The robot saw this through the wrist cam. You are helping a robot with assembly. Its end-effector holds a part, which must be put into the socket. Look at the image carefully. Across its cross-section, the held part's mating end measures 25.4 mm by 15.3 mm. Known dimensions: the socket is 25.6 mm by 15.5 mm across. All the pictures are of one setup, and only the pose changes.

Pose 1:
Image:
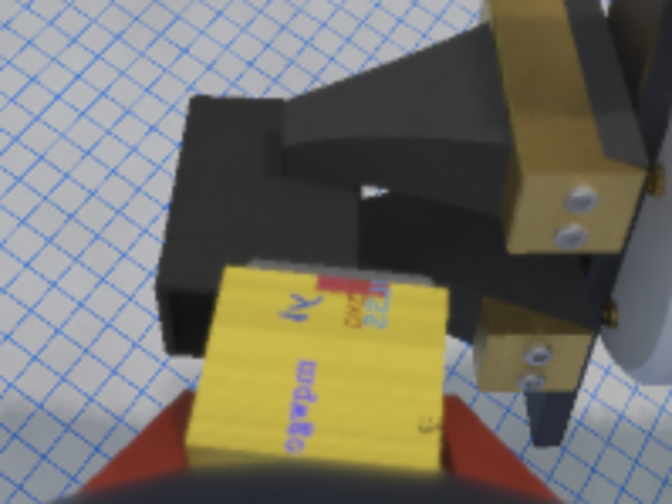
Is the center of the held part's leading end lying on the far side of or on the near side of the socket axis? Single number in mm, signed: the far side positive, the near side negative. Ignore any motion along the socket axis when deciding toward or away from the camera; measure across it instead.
-10.0
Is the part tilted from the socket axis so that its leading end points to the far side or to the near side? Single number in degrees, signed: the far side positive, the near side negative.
2
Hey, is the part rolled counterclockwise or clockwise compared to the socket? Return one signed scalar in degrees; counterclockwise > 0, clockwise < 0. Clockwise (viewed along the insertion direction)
0
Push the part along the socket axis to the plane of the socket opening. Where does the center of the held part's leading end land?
[339, 293]
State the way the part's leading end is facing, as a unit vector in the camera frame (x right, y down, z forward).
[0.11, -0.71, 0.70]

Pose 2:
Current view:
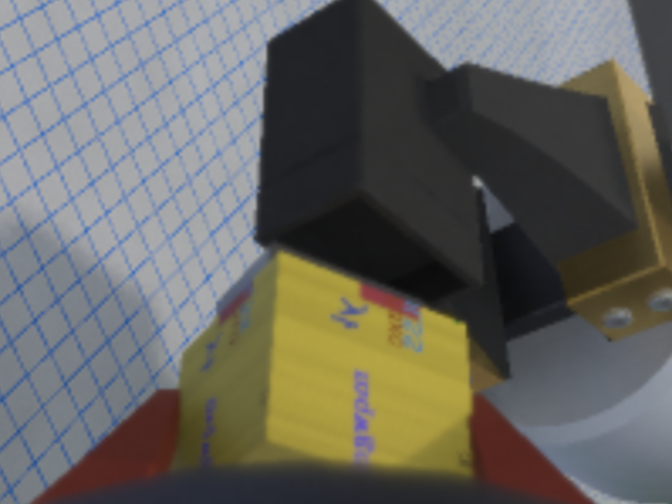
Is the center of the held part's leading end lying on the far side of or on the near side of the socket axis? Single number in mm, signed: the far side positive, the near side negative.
5.2
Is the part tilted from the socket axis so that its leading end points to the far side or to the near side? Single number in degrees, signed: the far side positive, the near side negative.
2
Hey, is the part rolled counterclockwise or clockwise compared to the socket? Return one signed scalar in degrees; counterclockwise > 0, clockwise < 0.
19
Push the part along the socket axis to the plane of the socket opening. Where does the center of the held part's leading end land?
[322, 285]
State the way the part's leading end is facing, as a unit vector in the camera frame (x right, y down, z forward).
[0.02, -0.73, 0.68]

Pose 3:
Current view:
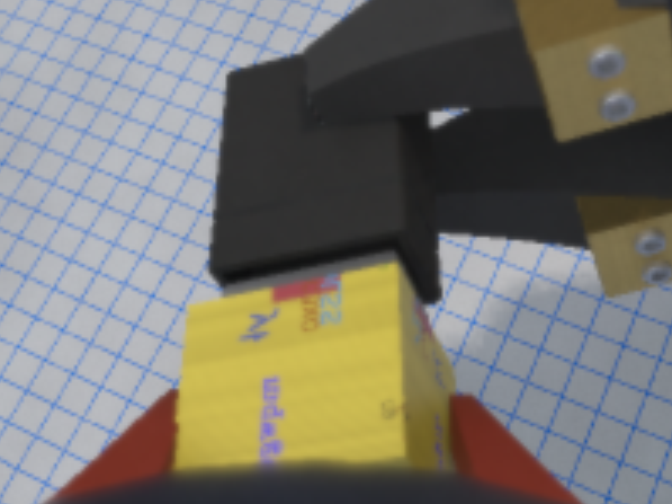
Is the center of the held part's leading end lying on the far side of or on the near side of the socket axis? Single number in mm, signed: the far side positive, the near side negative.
0.0
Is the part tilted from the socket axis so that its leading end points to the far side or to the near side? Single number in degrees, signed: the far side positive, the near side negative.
0
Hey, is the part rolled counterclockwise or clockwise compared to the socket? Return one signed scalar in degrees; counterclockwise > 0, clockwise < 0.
0
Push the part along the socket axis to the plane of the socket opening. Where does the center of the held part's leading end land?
[326, 286]
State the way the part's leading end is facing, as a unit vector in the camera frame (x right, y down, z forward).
[0.00, -0.75, 0.66]

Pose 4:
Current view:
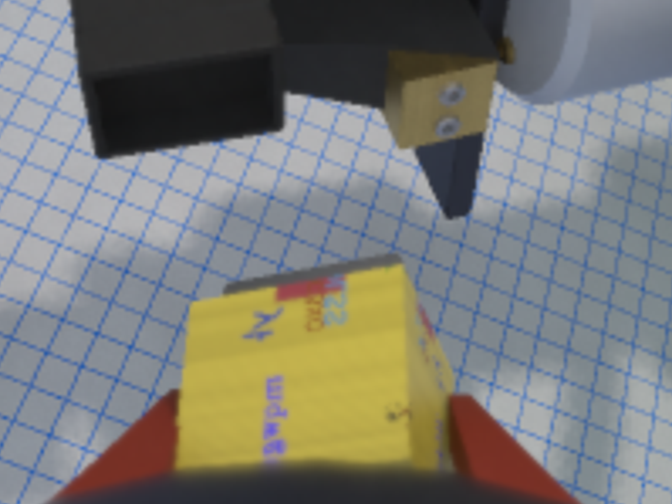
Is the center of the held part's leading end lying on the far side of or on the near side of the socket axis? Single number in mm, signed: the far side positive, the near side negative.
13.1
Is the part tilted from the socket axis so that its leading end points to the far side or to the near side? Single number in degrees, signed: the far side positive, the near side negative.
2
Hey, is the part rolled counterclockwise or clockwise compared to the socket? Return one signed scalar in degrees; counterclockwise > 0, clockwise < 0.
19
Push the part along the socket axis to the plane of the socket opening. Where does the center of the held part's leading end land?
[286, 141]
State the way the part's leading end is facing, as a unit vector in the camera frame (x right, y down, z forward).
[0.01, -0.76, 0.65]

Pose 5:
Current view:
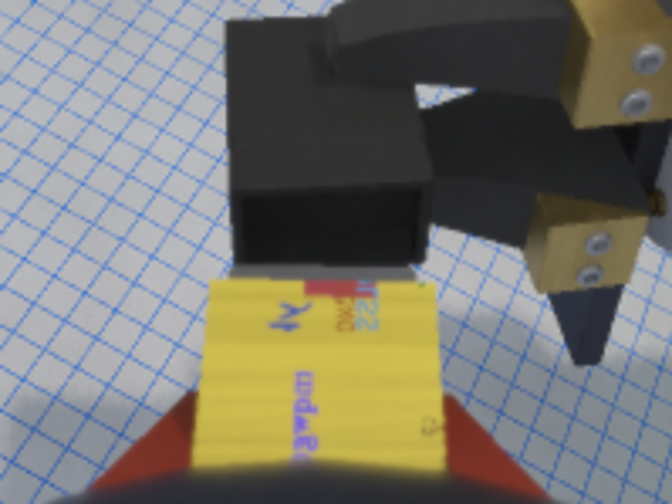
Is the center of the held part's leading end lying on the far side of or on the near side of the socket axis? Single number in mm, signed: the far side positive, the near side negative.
1.9
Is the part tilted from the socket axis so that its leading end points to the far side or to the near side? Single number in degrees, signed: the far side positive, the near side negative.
-4
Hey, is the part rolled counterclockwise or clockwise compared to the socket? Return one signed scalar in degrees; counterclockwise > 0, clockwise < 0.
0
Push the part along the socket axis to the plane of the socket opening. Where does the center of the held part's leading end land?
[316, 240]
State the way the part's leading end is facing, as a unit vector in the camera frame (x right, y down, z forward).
[0.01, -0.76, 0.65]
